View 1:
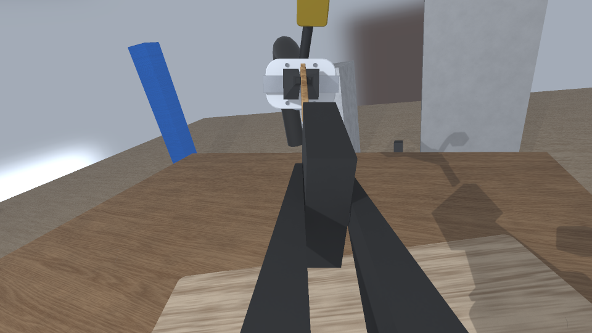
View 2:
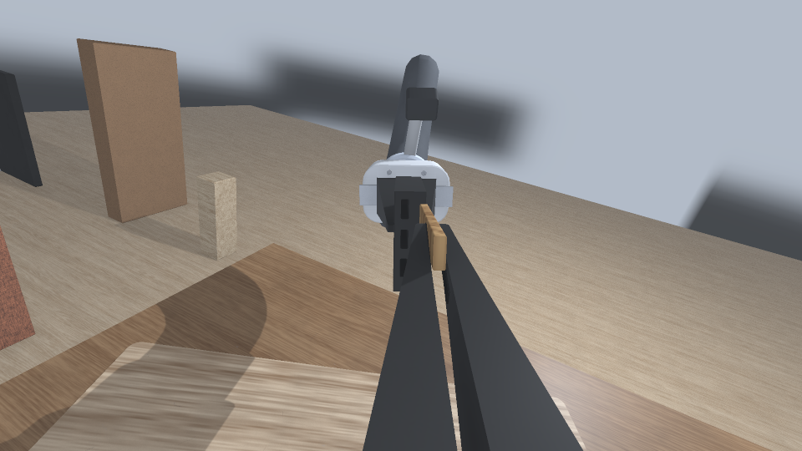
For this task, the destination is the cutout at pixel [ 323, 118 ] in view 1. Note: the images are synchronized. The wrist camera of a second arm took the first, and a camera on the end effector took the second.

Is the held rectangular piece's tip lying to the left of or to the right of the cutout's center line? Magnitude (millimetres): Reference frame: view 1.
left, 10.3 mm
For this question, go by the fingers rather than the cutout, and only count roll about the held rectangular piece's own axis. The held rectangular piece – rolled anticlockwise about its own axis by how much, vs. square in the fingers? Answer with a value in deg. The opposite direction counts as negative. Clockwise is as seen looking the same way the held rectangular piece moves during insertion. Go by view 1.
0
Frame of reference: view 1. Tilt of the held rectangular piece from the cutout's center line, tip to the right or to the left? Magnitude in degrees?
left, 1 degree
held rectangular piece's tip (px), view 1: [305, 113]
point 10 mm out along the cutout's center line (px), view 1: [321, 112]
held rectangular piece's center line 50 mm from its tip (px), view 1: [303, 84]
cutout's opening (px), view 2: [404, 209]
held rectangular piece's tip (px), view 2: [423, 214]
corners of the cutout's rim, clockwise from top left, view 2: [401, 198], [409, 199], [408, 219], [400, 219]
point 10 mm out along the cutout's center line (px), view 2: [405, 213]
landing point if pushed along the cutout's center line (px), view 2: [422, 210]
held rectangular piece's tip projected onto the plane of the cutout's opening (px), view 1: [305, 119]
